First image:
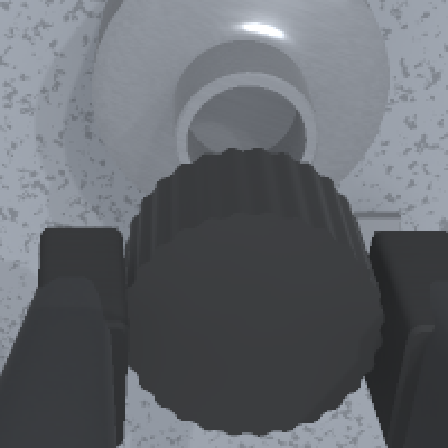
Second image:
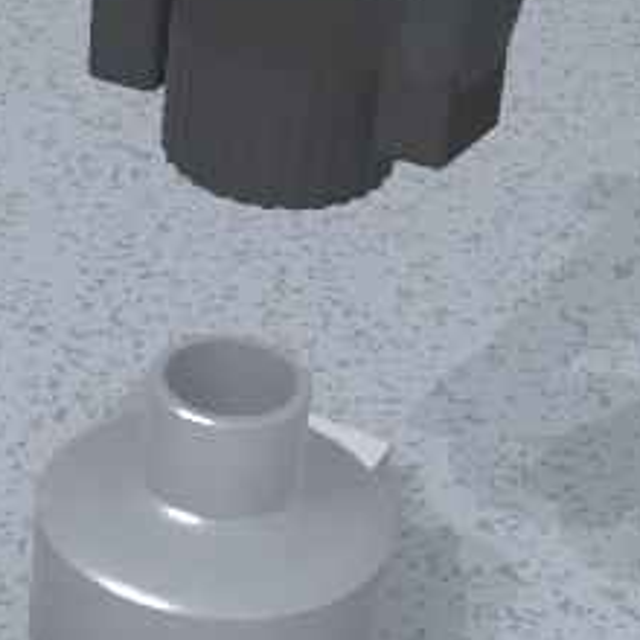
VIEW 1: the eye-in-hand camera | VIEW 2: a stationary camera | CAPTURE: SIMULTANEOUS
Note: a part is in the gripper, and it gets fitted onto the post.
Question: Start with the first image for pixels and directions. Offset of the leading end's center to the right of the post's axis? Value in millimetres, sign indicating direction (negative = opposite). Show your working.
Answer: Leading end at (242, 255), post at (246, 141)
Gap along the axis ≈ 35.2 mm
Pushed straight on, it lands at (228, 144)
Its miss has a component of 17.7 px to the left
Scale that way ≈ 6.69 px/mm
Offset = 17.7 / 6.69 = 2.6 mm
Final answer: -2.6
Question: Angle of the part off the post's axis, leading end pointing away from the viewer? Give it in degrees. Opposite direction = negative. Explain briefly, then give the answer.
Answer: Leading end at (242, 255)
10 mm back along its center line: (246, 294)
If it were straight, that would be at (247, 295)
The difference has a component of 1.5 px toward the viewer
At about 7.27 px/mm, that's 1.5 / 7.27 = 0.2 mm
Its back end leans asin(0.2 / 10) = 1° that way, so its leading end points away from the viewer
Final answer: 1
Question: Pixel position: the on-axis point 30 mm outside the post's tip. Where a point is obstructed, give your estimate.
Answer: (260, 233)
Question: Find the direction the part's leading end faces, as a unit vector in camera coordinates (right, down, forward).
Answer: [0.10, -0.45, 0.89]
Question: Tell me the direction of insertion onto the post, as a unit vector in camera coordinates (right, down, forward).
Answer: [0.09, -0.47, 0.88]
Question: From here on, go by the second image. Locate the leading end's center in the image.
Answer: (277, 147)
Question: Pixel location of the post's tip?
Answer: (230, 377)
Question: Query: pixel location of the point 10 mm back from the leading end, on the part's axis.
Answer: (286, 76)
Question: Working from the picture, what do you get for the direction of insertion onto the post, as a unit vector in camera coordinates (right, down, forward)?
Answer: [-0.07, 0.77, 0.63]
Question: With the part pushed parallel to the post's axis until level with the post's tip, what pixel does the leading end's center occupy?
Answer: (249, 382)
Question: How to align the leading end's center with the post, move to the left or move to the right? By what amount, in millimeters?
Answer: Left, 2.6 mm
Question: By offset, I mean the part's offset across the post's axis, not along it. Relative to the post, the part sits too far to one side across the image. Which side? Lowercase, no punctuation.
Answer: right
